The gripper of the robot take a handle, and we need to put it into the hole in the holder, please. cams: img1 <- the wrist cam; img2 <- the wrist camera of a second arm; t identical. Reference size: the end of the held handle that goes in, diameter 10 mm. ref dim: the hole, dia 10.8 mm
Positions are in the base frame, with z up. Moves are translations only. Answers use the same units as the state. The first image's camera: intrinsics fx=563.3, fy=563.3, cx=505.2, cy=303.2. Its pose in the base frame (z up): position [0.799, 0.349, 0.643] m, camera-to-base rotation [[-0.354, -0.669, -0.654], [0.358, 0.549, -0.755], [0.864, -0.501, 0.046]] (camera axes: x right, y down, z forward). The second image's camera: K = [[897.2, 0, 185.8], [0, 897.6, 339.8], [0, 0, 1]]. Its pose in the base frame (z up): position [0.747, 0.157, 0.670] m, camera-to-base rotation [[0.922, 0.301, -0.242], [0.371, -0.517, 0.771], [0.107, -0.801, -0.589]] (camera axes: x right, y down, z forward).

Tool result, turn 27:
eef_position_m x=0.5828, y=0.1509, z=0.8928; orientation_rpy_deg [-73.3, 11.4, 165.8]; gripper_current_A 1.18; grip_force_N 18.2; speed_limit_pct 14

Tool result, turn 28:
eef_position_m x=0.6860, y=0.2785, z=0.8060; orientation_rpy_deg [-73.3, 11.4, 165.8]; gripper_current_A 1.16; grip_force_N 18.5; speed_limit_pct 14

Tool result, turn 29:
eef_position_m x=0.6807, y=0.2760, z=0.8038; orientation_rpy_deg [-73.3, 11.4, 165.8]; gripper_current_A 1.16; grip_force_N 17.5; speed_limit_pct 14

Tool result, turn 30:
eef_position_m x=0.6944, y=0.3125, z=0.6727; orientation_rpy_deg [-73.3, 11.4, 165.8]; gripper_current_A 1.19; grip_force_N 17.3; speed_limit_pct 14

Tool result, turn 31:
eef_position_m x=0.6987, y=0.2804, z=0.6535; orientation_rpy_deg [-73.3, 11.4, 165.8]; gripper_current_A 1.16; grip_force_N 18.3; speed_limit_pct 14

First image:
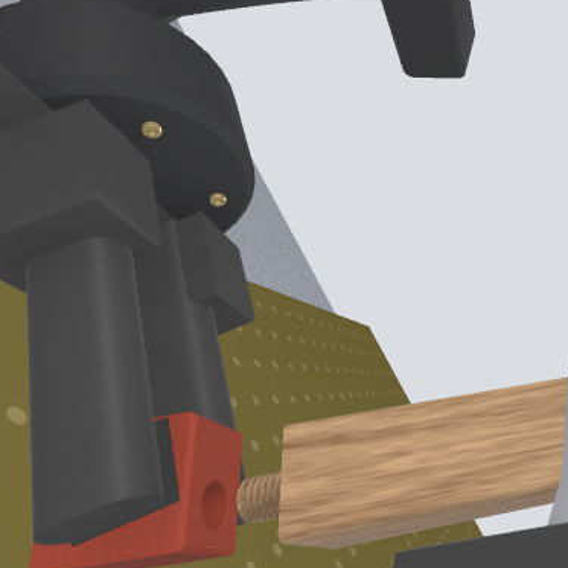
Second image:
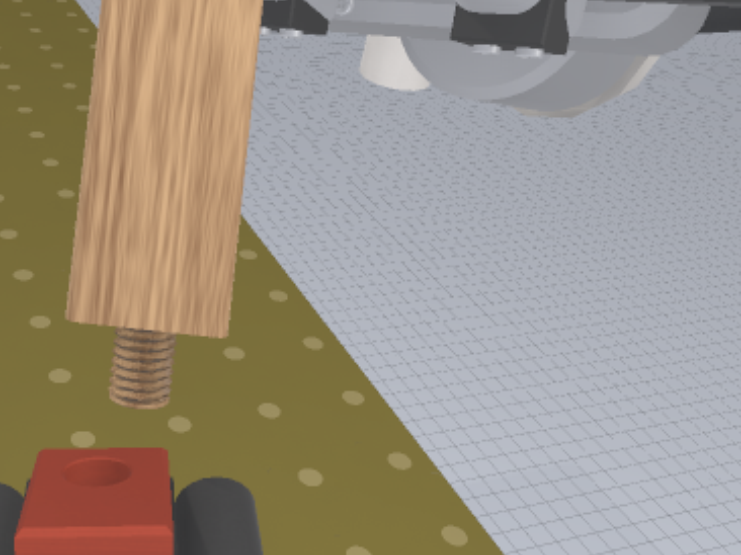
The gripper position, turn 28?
x=0.6860, y=0.2785, z=0.8060

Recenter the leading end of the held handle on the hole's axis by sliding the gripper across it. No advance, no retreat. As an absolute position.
x=0.6931, y=0.2764, z=0.6534
